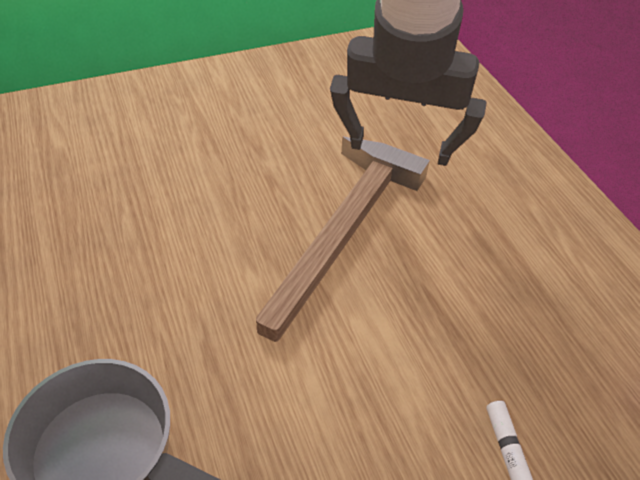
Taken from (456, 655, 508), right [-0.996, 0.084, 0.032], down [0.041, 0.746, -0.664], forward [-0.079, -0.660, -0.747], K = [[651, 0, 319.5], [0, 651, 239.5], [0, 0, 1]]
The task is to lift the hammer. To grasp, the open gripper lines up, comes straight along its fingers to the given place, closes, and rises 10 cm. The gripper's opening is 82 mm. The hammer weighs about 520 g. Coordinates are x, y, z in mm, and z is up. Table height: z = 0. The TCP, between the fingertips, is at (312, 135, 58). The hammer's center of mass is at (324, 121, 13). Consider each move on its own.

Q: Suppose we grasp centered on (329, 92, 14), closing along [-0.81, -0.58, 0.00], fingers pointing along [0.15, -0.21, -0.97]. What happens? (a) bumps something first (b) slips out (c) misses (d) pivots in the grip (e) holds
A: e

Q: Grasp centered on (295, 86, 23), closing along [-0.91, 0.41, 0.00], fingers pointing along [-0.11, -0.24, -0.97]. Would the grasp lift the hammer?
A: No

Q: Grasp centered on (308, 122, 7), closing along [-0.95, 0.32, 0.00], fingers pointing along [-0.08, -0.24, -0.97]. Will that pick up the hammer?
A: Yes

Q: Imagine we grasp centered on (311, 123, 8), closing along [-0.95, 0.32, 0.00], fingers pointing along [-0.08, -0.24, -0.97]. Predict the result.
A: It's held firmly, and lifts cleanly.

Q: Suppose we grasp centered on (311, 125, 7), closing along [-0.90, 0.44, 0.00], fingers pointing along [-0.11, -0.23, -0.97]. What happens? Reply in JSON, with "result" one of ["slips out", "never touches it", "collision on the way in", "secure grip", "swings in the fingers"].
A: {"result": "secure grip"}

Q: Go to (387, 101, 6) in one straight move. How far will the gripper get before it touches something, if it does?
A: About 64 mm

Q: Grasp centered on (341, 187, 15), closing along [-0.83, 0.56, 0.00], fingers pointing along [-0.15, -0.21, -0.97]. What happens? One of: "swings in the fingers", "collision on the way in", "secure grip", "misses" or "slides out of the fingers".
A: swings in the fingers

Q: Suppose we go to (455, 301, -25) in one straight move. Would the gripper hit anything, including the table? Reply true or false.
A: true

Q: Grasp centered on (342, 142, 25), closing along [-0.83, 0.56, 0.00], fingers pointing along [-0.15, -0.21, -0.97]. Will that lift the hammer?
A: No.

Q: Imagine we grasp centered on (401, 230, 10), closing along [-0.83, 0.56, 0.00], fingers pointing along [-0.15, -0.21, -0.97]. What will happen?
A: It swings in the fingers, since they grip too far from its center of mass.

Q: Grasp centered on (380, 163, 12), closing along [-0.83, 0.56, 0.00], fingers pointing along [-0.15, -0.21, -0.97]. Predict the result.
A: It swings in the fingers, since they grip too far from its center of mass.

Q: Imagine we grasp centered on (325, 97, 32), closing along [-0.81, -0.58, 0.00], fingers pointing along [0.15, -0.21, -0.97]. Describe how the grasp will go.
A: The fingers miss it, and close on air.

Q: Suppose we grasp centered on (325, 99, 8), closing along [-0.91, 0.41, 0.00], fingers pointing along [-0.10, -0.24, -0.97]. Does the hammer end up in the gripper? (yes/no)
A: no
